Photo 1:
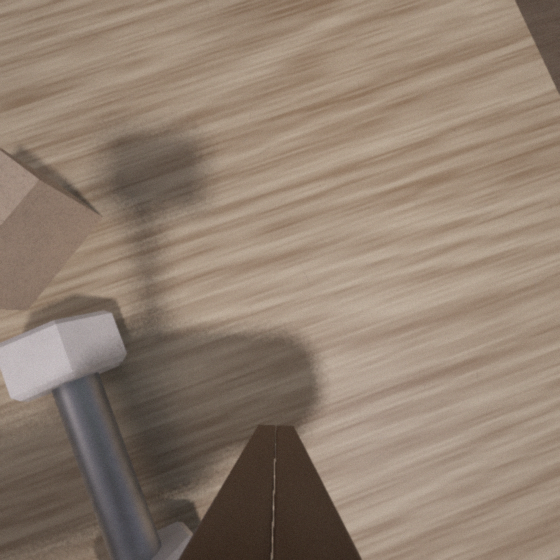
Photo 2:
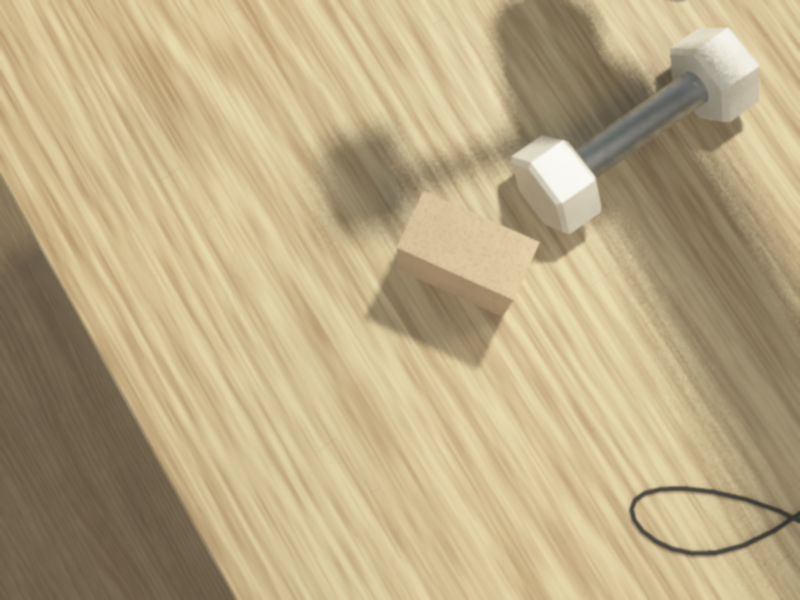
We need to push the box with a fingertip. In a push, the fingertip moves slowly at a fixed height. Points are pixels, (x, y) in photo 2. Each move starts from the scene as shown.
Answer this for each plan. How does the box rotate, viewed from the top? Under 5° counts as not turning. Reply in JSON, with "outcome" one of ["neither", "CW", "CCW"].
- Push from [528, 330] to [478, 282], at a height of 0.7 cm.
{"outcome": "neither"}
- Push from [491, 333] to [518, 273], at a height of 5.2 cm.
{"outcome": "CCW"}
